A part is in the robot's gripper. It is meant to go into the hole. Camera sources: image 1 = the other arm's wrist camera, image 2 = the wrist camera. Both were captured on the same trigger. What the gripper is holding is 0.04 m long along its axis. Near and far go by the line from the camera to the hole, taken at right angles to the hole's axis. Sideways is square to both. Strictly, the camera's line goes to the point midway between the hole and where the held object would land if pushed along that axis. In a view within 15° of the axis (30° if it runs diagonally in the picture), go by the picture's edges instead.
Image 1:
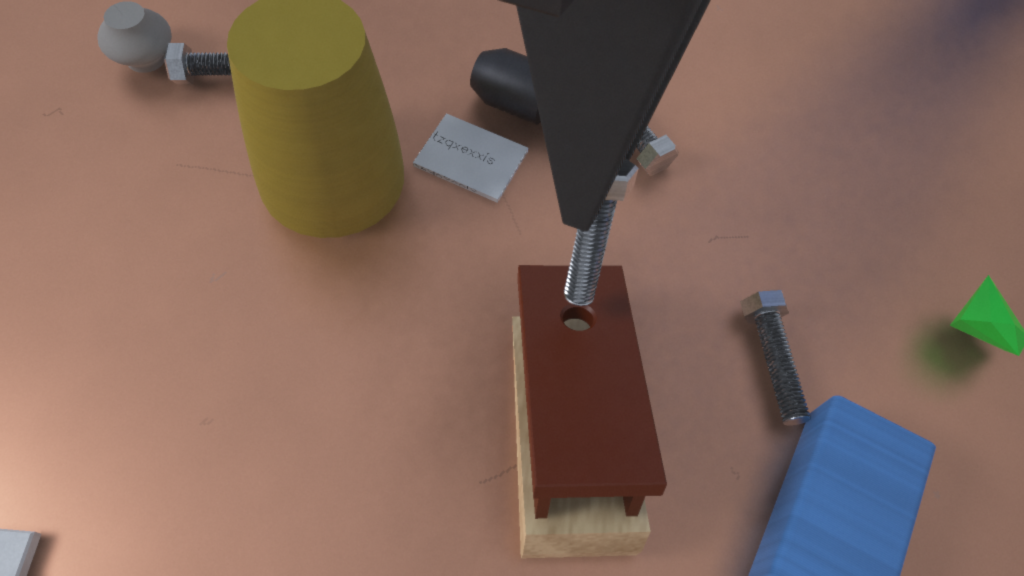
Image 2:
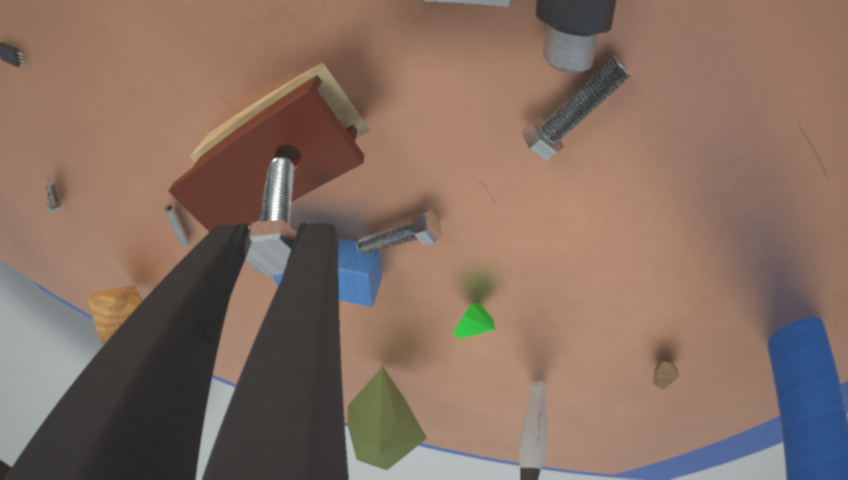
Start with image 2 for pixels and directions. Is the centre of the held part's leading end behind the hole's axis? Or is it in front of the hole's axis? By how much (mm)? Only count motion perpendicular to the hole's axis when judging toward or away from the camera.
In front, 1 mm

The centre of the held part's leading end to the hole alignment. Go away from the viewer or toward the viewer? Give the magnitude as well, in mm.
Away, 1 mm

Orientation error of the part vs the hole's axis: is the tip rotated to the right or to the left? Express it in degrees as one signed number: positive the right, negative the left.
-8

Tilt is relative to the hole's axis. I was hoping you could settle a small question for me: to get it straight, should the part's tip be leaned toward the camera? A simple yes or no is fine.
Yes

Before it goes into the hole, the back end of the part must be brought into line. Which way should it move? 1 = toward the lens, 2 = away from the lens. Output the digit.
2

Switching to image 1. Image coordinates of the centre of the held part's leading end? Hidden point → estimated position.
(578, 296)

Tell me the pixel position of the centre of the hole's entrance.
(578, 316)

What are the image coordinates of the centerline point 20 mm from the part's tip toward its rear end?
(592, 233)

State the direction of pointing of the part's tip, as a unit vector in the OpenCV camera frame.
[-0.12, 0.78, 0.62]

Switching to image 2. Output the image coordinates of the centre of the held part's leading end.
(281, 167)

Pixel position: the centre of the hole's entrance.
(287, 157)

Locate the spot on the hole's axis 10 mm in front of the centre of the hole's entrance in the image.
(280, 175)

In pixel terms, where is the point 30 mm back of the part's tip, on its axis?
(273, 231)

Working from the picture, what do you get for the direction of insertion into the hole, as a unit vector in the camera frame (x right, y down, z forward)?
[-0.04, -0.67, 0.74]

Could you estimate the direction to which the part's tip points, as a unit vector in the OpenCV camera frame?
[-0.20, -0.66, 0.73]

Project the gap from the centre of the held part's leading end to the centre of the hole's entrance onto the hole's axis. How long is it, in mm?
7 mm

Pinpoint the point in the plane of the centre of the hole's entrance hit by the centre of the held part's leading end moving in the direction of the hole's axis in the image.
(287, 155)

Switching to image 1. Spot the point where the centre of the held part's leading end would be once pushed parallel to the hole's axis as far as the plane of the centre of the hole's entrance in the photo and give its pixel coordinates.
(575, 315)

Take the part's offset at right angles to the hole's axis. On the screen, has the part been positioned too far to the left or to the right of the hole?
It has been positioned too far to the left.

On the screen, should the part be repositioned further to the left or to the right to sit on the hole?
It should be repositioned further to the right.
